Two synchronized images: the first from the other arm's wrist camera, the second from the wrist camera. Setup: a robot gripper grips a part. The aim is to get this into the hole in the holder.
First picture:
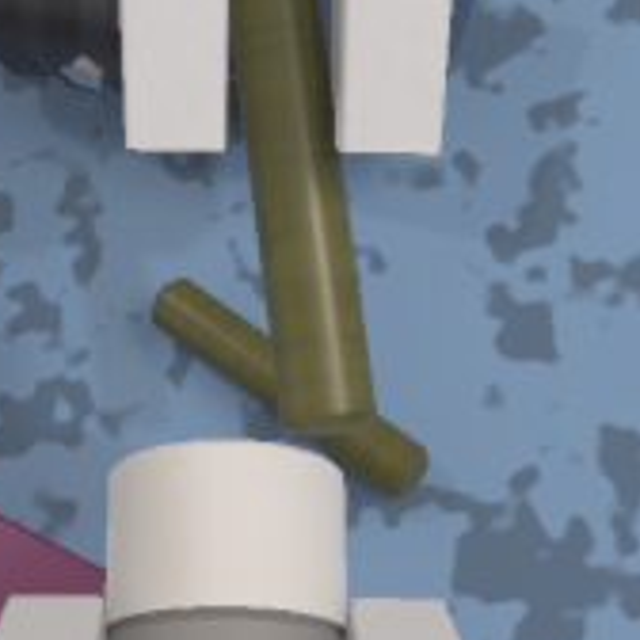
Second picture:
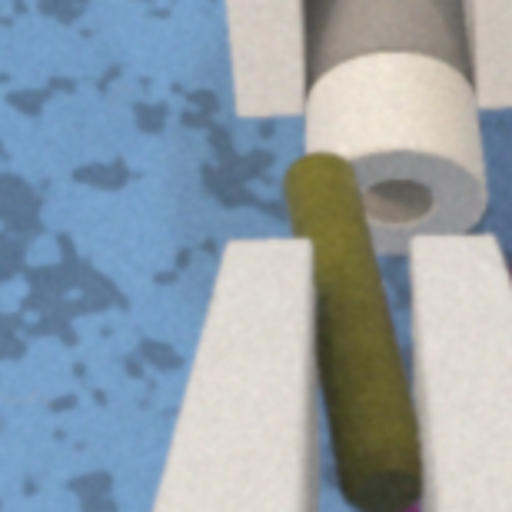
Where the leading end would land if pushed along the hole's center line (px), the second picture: (317, 164)
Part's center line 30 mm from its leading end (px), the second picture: (367, 401)
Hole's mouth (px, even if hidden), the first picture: (226, 474)
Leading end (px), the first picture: (331, 432)
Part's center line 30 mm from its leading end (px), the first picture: (279, 49)
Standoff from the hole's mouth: 1.2 mm
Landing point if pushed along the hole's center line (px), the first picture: (331, 448)
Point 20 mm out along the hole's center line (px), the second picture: (409, 381)
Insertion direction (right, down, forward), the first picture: [-0.01, 0.90, -0.44]
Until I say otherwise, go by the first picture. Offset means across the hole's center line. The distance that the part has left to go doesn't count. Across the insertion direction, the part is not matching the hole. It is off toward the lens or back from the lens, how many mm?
Toward the lens, 6.7 mm.
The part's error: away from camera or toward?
Toward the camera.
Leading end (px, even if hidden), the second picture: (317, 174)
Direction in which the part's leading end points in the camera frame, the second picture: [-0.11, -0.45, 0.89]
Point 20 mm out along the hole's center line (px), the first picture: (227, 240)
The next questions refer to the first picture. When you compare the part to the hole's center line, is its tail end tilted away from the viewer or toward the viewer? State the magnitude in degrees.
Toward, 14.3°
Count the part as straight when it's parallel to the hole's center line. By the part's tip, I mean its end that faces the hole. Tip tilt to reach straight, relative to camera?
14.3° toward the camera.
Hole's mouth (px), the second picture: (397, 204)
